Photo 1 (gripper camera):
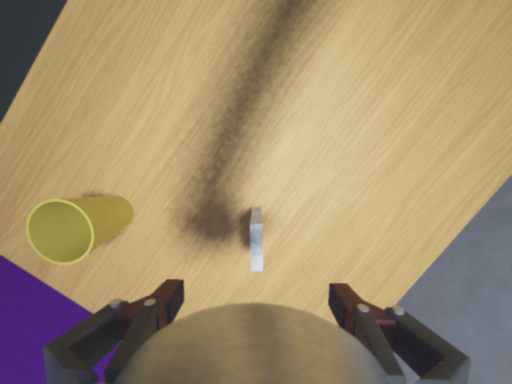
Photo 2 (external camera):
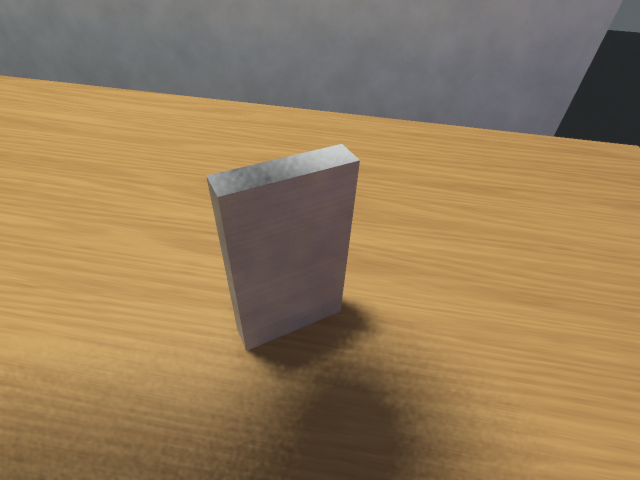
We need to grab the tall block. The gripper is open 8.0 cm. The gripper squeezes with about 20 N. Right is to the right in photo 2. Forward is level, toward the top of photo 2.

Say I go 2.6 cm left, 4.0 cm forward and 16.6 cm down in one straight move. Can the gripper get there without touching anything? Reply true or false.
true
